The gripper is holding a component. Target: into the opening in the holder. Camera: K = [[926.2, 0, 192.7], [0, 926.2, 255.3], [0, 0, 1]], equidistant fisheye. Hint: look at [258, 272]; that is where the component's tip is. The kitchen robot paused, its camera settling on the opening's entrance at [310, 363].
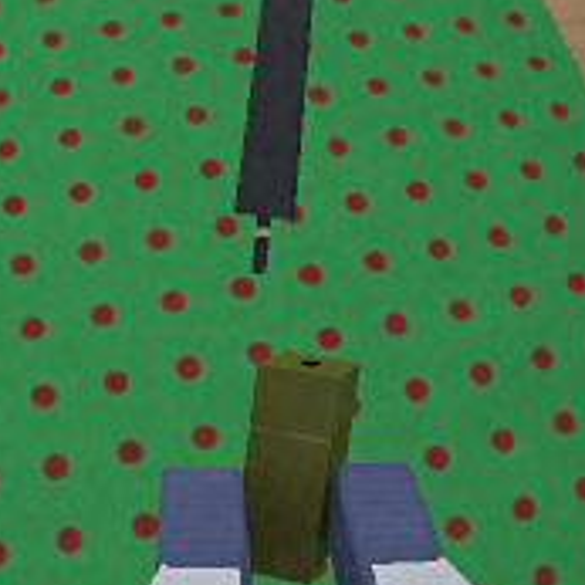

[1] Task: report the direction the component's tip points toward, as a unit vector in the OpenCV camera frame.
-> [-0.11, 0.99, 0.07]
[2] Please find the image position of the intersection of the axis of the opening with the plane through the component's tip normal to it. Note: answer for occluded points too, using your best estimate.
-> [322, 273]
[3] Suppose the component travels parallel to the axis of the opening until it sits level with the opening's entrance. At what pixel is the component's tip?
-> [246, 369]
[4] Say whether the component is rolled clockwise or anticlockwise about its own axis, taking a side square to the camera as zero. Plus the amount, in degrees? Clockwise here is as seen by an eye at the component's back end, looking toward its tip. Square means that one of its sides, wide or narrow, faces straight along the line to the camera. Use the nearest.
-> Hard to tell from this view: somewhere between 37° clockwise and 8° anticlockwise. I'd look again from closer, or from another side.
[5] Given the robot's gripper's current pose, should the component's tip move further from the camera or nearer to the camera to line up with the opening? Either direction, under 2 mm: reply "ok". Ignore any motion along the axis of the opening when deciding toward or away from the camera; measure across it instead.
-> further
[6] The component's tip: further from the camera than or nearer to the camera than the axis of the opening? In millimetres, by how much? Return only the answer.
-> 8.5 mm nearer
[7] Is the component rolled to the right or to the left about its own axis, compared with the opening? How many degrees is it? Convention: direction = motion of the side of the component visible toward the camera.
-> Unclear from this view: somewhere between 8° right and 54° right. A closer look or another angle would help.
